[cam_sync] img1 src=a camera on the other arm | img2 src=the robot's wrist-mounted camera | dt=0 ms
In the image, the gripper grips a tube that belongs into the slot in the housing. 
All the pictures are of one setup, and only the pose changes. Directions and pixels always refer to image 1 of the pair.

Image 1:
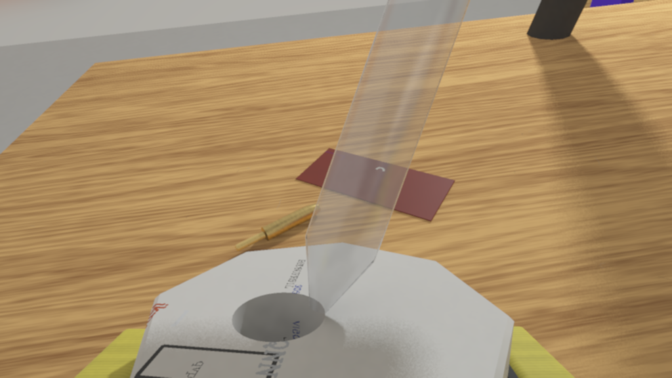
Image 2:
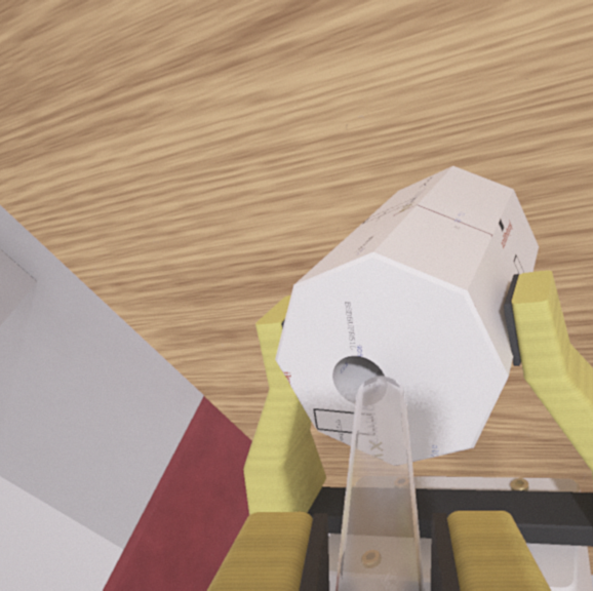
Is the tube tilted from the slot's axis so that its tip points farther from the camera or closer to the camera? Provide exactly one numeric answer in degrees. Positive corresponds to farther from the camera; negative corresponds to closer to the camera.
-7
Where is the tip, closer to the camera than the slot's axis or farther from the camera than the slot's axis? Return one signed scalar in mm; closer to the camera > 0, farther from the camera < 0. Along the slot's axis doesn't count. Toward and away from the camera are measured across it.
0.7
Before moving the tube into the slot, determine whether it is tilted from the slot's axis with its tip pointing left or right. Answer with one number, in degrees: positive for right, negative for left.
-20
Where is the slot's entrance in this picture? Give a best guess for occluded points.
[279, 314]
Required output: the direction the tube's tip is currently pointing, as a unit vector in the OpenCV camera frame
[-0.33, 0.94, 0.07]

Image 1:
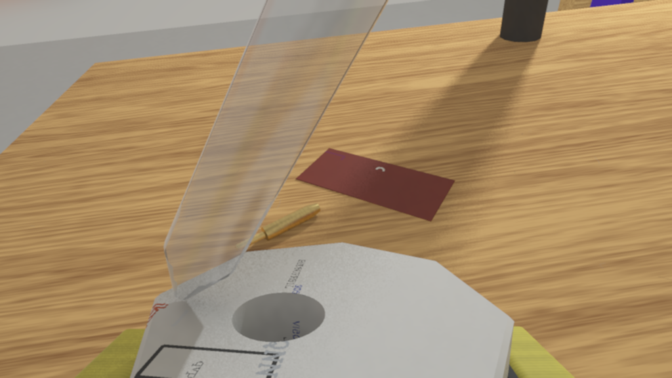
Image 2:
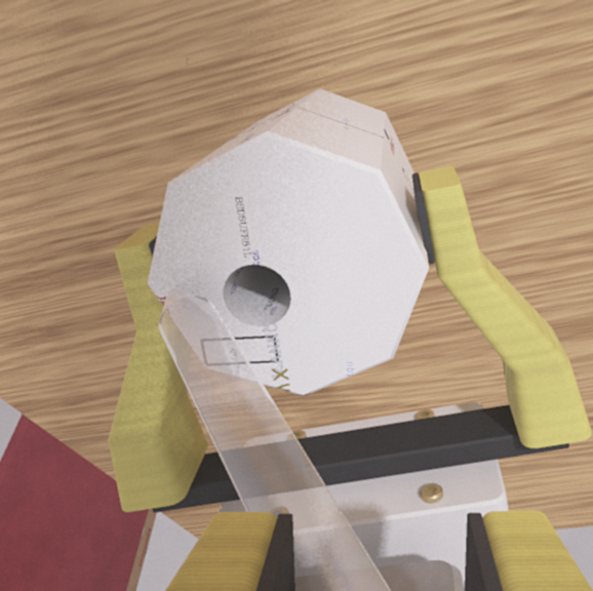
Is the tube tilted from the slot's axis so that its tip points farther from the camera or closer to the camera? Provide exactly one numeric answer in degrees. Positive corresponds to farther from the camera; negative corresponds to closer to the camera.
27
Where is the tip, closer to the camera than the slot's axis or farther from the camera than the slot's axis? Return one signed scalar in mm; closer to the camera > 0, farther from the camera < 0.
-7.2
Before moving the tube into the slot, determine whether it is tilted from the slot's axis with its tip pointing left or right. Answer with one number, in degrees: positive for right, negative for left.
-22
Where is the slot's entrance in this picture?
[279, 314]
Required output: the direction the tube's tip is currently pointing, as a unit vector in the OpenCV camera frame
[-0.49, 0.74, 0.47]
